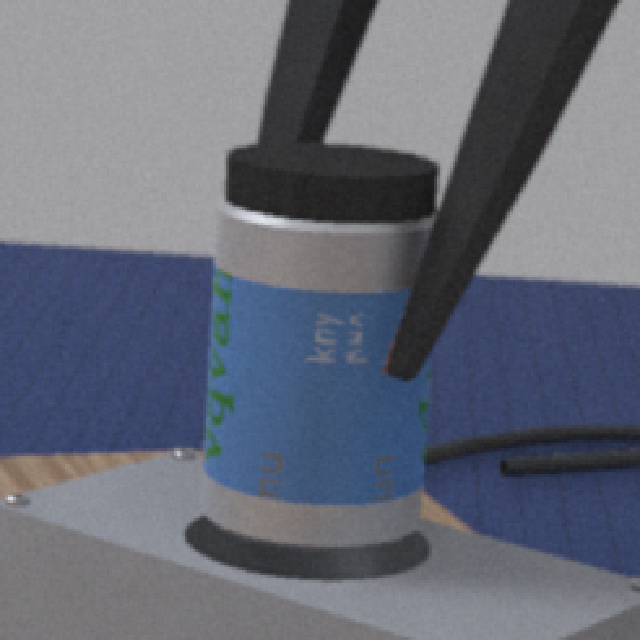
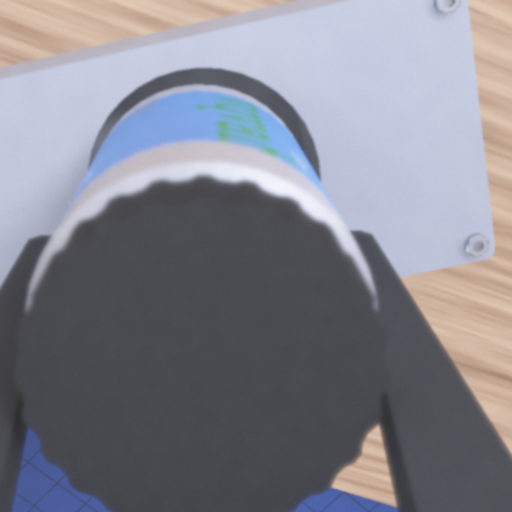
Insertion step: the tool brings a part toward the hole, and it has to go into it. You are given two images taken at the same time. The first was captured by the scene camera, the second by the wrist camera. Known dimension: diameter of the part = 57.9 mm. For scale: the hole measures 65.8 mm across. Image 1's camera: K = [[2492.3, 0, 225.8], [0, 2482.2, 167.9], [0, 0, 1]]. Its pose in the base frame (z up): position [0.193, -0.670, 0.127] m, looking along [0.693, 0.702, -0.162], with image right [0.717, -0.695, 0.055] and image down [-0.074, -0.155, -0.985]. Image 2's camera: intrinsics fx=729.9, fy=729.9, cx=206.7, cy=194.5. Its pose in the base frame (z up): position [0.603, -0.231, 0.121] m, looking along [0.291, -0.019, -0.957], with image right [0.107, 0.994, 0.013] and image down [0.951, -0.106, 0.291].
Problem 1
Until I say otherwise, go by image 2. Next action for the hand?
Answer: It's lined up and straight, so push it straight in.
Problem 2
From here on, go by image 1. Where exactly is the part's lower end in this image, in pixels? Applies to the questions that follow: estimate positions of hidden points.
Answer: (310, 519)
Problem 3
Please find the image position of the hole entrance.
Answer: (307, 540)
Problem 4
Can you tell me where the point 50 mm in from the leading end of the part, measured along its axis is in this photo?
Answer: (321, 335)
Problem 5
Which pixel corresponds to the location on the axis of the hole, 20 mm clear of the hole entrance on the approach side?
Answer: (312, 468)
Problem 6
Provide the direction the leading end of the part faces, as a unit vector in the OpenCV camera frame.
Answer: [-0.06, 0.99, 0.16]
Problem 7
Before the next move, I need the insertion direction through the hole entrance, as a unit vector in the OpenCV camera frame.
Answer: [-0.06, 0.99, 0.16]
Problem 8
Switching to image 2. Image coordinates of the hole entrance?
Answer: (204, 184)
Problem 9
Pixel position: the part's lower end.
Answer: (200, 189)
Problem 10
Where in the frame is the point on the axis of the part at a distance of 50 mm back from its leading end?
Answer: (201, 257)
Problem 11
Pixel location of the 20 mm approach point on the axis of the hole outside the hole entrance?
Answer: (205, 206)
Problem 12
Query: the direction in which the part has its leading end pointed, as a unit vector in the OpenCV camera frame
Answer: [-0.01, -0.29, 0.96]
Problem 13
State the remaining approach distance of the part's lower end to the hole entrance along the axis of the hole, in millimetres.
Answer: 6.3 mm
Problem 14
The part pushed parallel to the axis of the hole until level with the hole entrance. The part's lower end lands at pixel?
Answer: (200, 183)
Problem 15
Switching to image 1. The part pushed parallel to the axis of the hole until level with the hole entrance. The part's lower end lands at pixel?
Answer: (308, 542)
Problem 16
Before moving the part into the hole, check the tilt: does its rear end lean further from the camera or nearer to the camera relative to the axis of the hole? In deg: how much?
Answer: 0°
